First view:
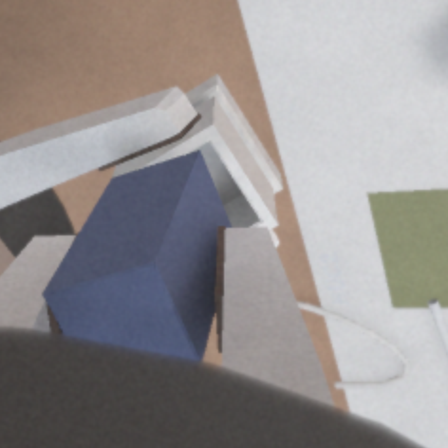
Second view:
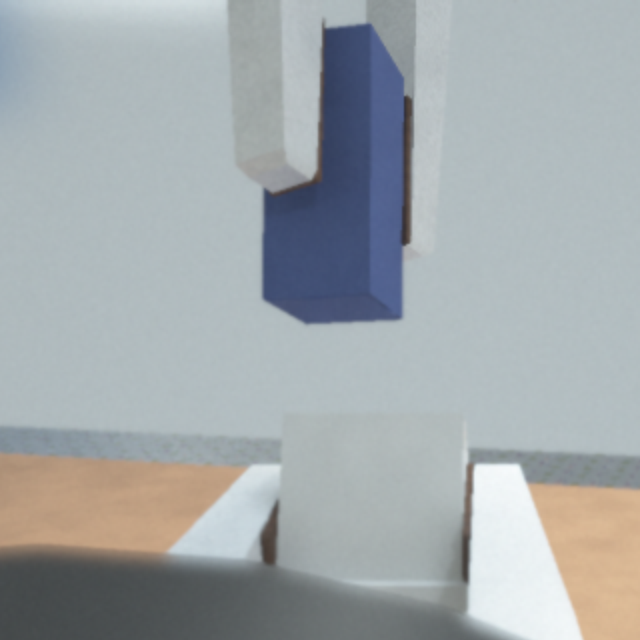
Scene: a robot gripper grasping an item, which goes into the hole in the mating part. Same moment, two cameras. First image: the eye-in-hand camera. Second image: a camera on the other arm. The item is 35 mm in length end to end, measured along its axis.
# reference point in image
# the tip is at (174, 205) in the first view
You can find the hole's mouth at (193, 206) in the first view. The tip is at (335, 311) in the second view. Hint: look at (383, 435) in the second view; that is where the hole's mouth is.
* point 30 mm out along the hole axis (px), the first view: (186, 281)
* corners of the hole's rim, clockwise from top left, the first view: (126, 192), (209, 141), (260, 221), (179, 267)
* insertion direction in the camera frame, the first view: [-0.01, -0.40, 0.91]
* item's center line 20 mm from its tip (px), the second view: (336, 164)
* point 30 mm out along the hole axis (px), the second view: (388, 218)
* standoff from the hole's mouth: 17.4 mm
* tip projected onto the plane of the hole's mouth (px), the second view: (331, 438)
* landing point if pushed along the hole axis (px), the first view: (179, 169)

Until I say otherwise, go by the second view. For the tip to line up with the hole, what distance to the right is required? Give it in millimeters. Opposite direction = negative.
6.7

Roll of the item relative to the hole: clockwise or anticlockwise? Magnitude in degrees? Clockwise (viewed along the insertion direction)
11 degrees clockwise

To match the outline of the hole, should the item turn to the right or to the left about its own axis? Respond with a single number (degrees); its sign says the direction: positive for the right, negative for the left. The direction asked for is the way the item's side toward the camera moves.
11

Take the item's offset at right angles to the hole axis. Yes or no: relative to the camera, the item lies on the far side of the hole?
Yes

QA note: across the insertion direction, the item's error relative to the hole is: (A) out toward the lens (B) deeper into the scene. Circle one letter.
B

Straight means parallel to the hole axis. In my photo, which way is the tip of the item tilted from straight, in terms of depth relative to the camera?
Away from the camera

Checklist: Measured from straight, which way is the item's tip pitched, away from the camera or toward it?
The tip is pitched 8° away from the camera.

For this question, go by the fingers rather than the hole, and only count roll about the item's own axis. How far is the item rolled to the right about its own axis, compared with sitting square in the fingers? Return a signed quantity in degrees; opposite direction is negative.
18
